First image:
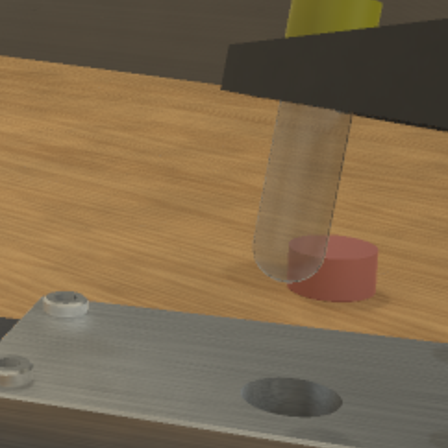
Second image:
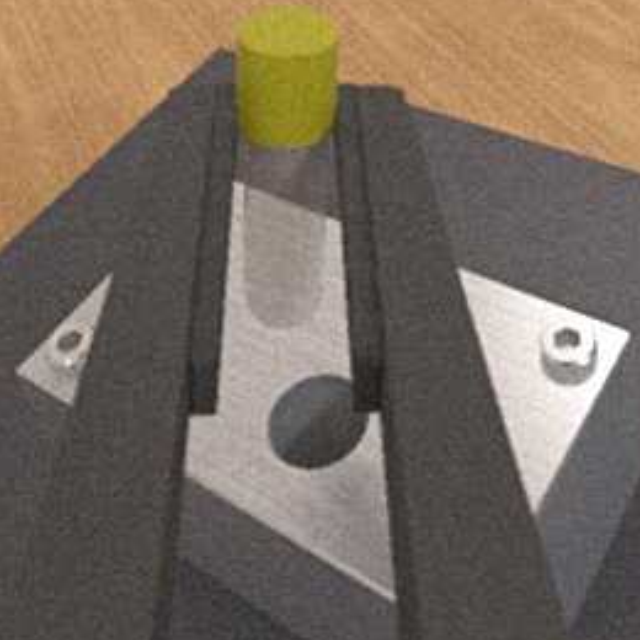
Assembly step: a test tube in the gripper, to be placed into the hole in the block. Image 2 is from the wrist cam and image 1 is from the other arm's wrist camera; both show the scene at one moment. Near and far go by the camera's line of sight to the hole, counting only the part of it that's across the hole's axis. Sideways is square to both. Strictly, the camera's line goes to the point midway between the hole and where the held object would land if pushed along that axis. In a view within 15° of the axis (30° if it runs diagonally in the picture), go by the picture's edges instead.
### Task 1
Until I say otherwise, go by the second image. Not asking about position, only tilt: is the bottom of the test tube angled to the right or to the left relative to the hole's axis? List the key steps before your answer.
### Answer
Bottom at (282, 317)
30 mm back along its center line: (287, 78)
If it were straight, that would be at (214, 107)
The difference has a component of 78.6 px to the right
At about 10.03 px/mm, that's 78.6 / 10.03 = 7.8 mm
Its rear end leans asin(7.8 / 30) = 15° that way, so its bottom points to the left
Final answer: left

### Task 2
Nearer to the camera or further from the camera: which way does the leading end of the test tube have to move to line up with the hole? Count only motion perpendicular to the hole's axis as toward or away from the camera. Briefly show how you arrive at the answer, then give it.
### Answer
The second image: bottom at (282, 317), hole at (317, 420)
The first image: bottom at (282, 281), hole at (290, 396)
Let g be the gap along the axis, d the offset away from the second image's camera, and s the offset to the right in the second image
s ≈ -0.2 mm
In the second image it looks 10.8 mm out along the axis: 0.63 g + 0.78 d = 10.8
In the first image it looks 14.0 mm out along the axis: 0.92 g + 0.27 d + 0.29 s = 14.0
Solving: g = 14.7 mm, d = 2.0 mm
Final answer: nearer

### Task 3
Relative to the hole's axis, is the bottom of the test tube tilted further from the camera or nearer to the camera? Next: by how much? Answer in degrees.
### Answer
nearer, 4°

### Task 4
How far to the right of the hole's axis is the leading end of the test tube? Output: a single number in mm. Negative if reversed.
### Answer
-0.2
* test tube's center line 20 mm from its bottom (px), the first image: (313, 123)
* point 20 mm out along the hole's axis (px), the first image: (298, 244)
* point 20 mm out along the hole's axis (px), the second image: (278, 296)
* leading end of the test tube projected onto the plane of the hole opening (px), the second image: (311, 406)
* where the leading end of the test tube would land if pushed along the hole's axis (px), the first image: (277, 391)
